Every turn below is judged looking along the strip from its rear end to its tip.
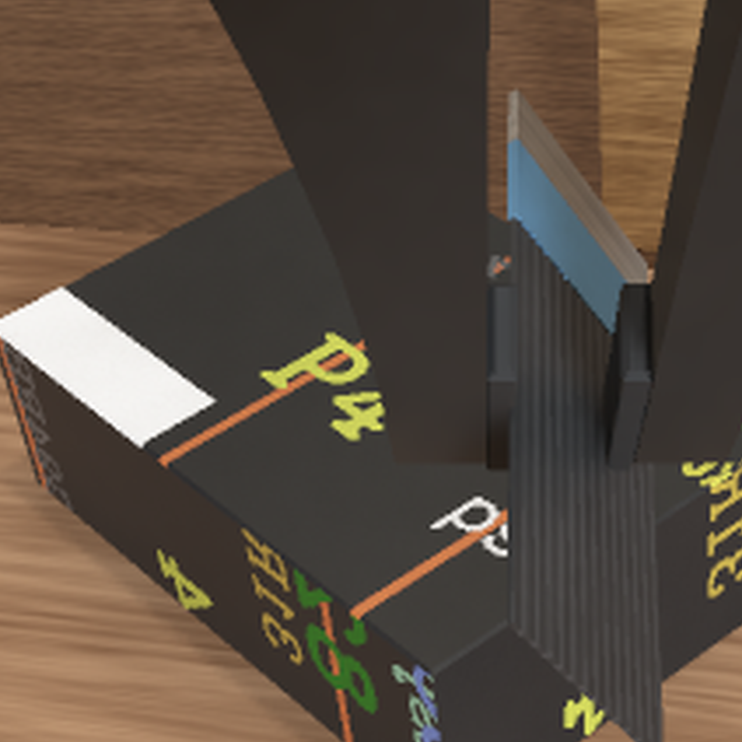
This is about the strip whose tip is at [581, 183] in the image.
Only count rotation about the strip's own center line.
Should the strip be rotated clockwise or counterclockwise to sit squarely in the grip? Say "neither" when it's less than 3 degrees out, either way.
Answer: clockwise
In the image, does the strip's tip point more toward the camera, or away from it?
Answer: away
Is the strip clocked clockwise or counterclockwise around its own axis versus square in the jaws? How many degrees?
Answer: counterclockwise, 30.9 degrees
